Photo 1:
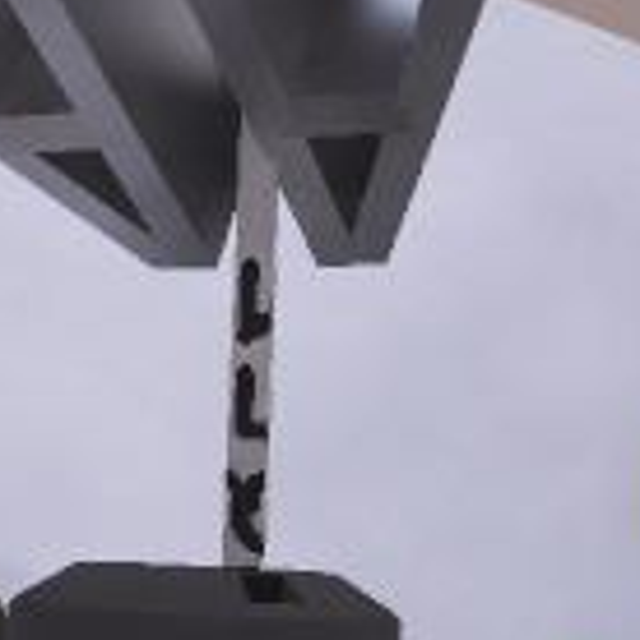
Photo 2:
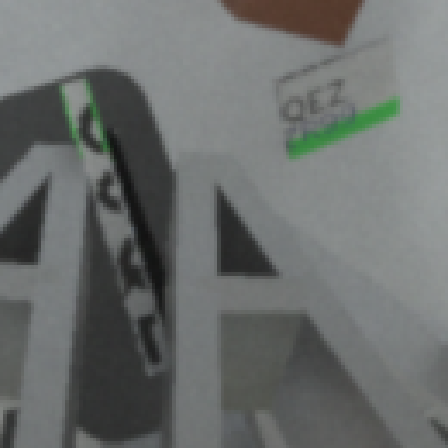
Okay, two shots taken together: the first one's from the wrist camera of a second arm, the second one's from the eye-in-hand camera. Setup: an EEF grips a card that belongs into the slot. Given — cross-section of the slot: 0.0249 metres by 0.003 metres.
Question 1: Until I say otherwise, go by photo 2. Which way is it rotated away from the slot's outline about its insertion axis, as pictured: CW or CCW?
CW

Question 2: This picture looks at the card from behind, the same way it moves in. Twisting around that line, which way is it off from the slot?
Clockwise.

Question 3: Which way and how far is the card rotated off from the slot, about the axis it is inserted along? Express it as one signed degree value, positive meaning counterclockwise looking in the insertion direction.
-2.7°

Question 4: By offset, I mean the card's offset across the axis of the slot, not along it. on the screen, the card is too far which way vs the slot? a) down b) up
b

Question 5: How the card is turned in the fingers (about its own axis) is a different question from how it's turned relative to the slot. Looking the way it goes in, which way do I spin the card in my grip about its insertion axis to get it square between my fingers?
Clockwise

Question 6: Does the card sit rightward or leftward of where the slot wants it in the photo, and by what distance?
Leftward, 1.9 mm

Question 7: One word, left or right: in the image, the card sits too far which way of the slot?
left
